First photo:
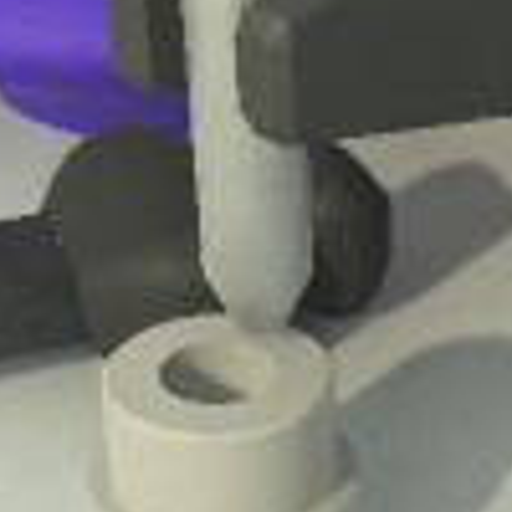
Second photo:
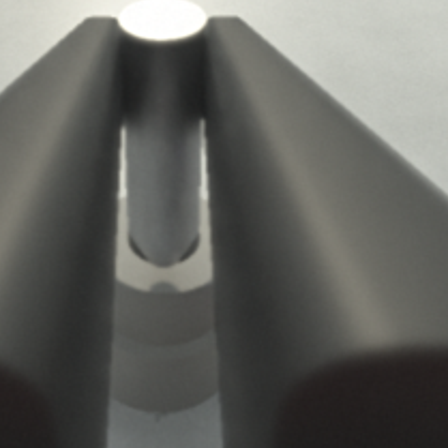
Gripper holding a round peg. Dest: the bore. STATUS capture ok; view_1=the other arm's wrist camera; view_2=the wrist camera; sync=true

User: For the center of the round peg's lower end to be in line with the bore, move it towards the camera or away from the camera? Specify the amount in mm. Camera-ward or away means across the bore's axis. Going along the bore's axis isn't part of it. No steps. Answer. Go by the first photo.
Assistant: Towards, 4.0 mm
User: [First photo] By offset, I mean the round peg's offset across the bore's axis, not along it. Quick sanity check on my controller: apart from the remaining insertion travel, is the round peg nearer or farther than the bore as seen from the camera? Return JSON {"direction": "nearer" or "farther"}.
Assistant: {"direction": "farther"}
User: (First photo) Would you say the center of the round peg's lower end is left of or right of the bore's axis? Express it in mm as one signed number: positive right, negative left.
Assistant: 4.0
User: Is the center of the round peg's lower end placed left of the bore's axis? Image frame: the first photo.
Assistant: No
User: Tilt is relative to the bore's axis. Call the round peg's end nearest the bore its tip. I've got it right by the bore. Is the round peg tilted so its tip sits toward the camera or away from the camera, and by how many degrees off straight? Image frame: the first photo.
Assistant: Tip away from the camera, 3.0°
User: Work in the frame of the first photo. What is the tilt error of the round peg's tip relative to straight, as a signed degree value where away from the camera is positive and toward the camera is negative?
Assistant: +3.0°
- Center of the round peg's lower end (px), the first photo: (261, 322)
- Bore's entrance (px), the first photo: (218, 371)
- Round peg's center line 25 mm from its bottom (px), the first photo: (245, 57)
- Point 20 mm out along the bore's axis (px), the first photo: (205, 159)
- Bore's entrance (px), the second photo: (163, 236)
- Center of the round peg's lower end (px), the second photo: (163, 255)
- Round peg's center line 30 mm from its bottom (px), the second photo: (162, 60)
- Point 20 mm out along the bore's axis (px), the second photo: (167, 124)
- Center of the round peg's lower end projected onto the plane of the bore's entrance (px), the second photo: (163, 268)
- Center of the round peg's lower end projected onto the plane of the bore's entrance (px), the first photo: (262, 345)
